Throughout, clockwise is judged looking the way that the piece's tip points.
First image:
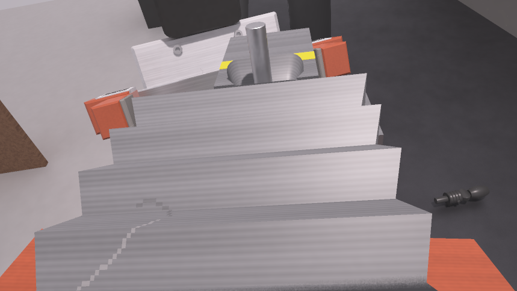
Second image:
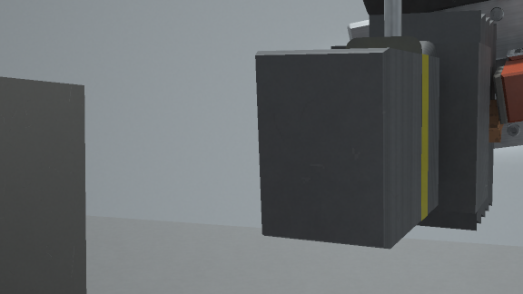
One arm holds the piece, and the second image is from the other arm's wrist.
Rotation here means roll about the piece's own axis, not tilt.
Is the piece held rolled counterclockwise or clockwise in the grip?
Counterclockwise
